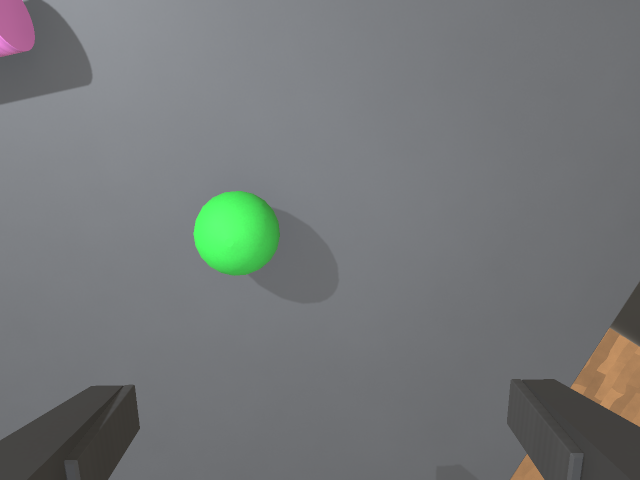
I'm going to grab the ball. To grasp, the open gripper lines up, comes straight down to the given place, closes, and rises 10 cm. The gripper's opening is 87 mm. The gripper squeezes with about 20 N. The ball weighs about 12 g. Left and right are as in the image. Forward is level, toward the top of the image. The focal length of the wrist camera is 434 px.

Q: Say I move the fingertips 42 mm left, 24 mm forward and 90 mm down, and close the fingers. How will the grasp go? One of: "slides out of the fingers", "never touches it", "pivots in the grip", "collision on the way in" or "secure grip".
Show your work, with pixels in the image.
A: Open fingertips: (120, 229) and (325, 226)
Their height above the table: 5 mm
Way in: clear.
The fingers overlap it by 29 mm from their tips.
Width at the pads: 33 mm
Once gripped, the pads press on it head-on.
Weight: about 12 g
Center of mass: (237, 233), 1 mm horizontally from the middle of where it's gripped
The pads can hold that.
Answer: secure grip

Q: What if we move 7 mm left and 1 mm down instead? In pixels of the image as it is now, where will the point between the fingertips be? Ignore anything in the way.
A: (293, 400)

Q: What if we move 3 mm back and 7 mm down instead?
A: (322, 398)
